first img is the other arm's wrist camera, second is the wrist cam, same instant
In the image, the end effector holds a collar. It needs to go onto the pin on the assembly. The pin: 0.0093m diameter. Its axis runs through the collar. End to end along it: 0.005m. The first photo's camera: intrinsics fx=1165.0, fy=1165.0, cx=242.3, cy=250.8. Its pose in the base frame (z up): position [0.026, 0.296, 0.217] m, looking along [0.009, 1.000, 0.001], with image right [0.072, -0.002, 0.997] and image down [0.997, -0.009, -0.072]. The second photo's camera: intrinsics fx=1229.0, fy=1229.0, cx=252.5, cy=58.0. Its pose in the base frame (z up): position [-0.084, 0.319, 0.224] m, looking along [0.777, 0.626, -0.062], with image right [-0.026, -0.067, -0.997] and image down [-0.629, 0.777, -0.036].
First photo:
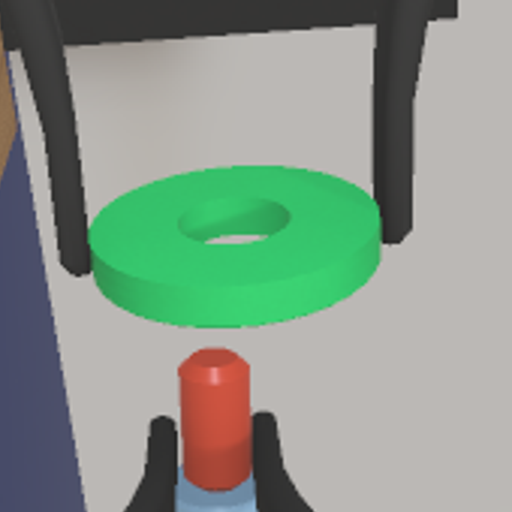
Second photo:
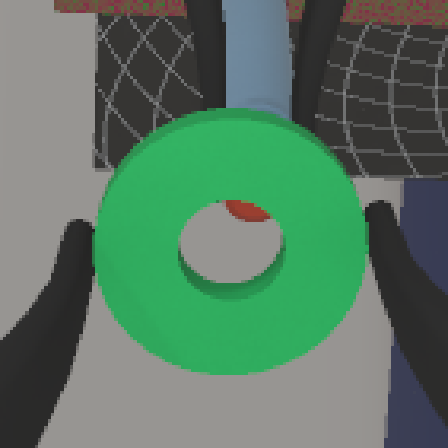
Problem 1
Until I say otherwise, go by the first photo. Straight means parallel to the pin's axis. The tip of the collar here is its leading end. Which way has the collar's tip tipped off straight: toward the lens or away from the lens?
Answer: Away from the lens, by 6°.
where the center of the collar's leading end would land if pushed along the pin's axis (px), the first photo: (239, 360)
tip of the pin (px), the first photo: (213, 357)
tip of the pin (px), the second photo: (254, 199)
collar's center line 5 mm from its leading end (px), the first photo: (233, 221)
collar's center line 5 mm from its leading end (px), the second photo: (231, 249)
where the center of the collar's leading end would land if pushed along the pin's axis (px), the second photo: (231, 189)
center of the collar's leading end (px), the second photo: (230, 235)
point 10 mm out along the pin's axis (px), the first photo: (210, 284)
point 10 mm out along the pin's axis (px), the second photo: (254, 231)
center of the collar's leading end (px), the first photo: (236, 258)
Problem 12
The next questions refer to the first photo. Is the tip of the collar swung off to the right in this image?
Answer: Yes.
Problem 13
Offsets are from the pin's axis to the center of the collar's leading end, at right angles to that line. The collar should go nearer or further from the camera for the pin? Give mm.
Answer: Further, 1.4 mm.
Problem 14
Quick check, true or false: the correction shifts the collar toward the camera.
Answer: False
